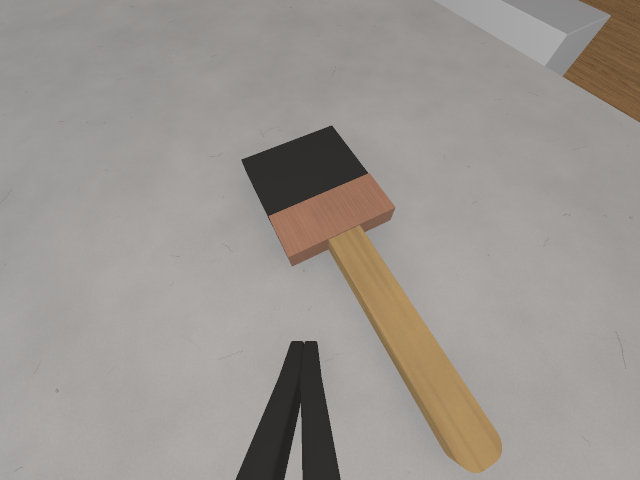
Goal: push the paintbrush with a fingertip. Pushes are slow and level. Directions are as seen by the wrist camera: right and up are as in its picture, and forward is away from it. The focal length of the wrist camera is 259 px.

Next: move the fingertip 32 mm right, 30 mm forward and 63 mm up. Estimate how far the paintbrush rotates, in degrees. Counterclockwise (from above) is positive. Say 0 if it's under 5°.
27

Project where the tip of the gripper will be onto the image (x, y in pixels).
[366, 214]

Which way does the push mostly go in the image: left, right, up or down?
up

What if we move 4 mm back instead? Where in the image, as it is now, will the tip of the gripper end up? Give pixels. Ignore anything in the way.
[303, 358]
